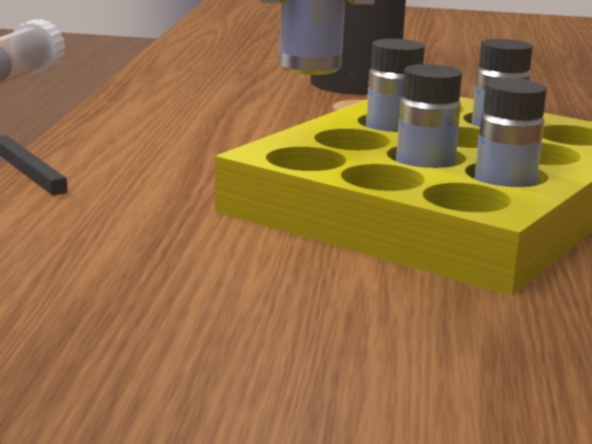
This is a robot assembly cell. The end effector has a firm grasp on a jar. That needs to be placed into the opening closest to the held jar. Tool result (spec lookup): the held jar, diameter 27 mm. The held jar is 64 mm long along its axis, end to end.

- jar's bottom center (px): (309, 69)
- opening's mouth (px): (306, 158)
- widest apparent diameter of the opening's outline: 81 px
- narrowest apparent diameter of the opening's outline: 24 px
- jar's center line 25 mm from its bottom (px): (312, 11)
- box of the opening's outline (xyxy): [265, 146, 346, 171]
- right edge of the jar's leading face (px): (336, 70)
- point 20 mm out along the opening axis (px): (307, 115)
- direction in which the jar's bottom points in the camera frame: [-0.04, 0.94, 0.34]
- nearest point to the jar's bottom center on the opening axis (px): (309, 69)
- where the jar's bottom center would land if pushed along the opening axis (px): (306, 158)
